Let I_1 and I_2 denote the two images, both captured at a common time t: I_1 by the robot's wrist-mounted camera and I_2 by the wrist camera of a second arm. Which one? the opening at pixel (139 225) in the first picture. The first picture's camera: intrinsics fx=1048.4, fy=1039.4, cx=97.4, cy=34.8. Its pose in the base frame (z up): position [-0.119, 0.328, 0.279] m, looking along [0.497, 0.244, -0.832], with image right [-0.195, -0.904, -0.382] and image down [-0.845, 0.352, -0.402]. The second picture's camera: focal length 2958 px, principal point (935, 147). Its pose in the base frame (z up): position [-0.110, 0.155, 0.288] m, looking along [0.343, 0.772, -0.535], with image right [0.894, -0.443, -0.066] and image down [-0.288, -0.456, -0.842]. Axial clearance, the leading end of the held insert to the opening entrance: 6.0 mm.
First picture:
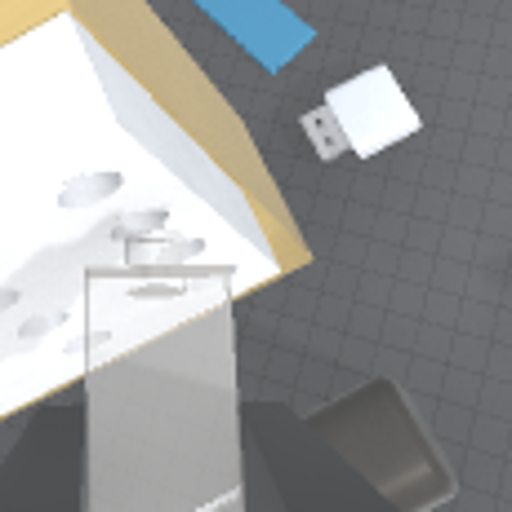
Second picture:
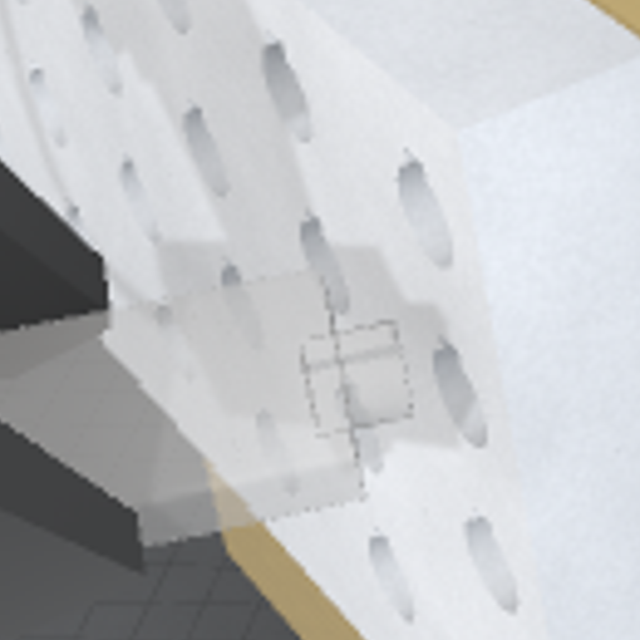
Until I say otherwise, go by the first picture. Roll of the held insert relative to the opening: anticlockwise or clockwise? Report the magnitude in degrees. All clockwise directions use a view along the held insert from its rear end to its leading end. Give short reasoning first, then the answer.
Across its leading end, its midline runs from (126, 235) to (182, 235)
Matched to the opening, that would run from (128, 238) to (181, 232)
So it's rolled about 22° clockwise
So: Clockwise, 22 deg
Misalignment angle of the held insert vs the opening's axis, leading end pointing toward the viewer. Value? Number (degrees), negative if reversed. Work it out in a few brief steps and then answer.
If it were straight, the held insert would be seen about 69° from end-on
It's seen about 75° from end-on
Its rear end leans 75 - 69 = 6° away from the viewer, so its leading end points toward the viewer
So: 6
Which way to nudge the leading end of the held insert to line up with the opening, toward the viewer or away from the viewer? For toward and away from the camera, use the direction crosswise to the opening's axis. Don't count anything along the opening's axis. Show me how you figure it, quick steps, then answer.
The first picture: leading end at (154, 235), opening at (139, 225)
The second picture: leading end at (404, 368), opening at (459, 398)
Let g be the gap along the axis, d the offset away from the first picture's camera, and s the offset to the right in the first picture
s ≈ 1.5 mm
In the first picture it looks 2.2 mm out along the axis: 0.93 g + 0.37 d = 2.2
In the second picture it looks -4.4 mm across the axis (down is positive): 0.63 d + 0.77 s = -4.4
Solving: g = 5.9 mm, d = -8.8 mm
So: Away
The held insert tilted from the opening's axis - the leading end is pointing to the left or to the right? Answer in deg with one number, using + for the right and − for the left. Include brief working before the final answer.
Leading end at (154, 235)
30 mm back along its center line: (162, 452)
If it were straight, that would be at (239, 432)
The difference has a component of 79.6 px to the left
At about 7.47 px/mm, that's 79.6 / 7.47 = 10.7 mm
Its rear end leans asin(10.7 / 30) = 21° that way, so its leading end points to the right
So: 21
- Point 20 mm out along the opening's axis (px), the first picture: (189, 342)
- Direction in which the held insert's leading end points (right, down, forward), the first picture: [-0.01, -0.90, 0.43]
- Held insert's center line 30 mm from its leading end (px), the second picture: (59, 441)
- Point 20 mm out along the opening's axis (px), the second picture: (260, 489)
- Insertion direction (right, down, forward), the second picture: [0.80, -0.36, 0.47]
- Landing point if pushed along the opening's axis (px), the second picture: (463, 341)
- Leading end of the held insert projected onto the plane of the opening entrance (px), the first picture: (139, 201)
